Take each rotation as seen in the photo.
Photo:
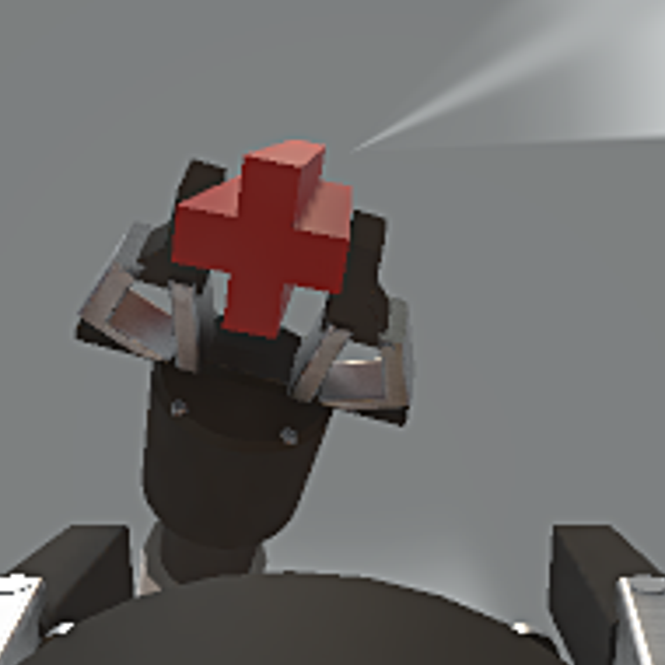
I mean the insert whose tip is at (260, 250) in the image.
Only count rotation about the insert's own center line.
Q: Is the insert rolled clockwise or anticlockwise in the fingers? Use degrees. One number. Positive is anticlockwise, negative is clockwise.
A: +5.6

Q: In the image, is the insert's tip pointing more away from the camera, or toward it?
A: Toward
